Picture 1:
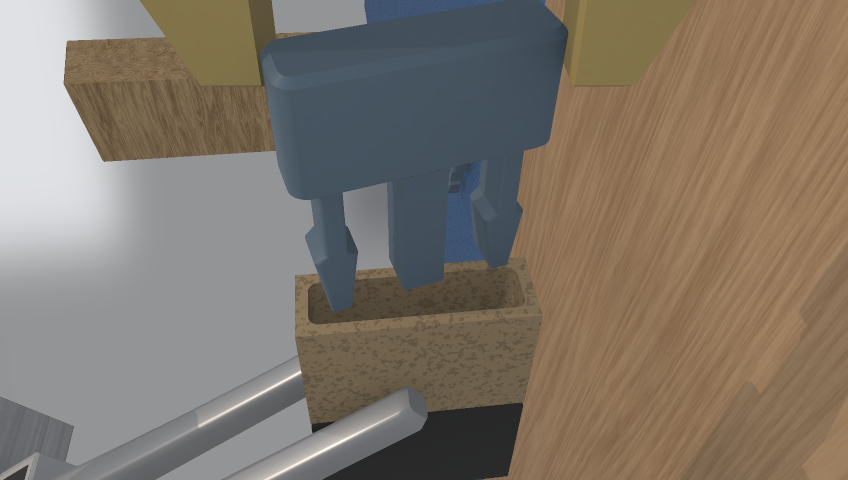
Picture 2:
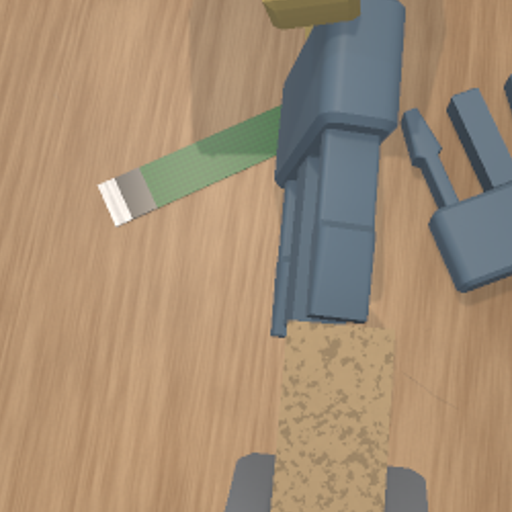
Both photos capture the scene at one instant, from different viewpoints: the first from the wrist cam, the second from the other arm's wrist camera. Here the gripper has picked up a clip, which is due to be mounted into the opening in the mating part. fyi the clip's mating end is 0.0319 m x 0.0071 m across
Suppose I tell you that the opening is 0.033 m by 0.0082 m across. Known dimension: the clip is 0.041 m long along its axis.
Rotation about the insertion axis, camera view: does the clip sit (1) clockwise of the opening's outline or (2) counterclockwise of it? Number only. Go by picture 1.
2
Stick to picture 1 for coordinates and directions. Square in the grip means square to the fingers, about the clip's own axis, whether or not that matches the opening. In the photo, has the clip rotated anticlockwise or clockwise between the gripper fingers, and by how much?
It has rotated 20.5° anticlockwise between the fingers.
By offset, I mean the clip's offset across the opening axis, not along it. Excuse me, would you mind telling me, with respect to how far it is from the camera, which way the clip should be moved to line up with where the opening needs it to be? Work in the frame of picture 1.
Nearer the camera
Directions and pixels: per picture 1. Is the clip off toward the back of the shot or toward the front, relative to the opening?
Toward the back
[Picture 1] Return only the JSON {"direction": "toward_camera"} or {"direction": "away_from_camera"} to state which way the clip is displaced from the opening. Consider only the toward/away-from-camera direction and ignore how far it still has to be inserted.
{"direction": "away_from_camera"}
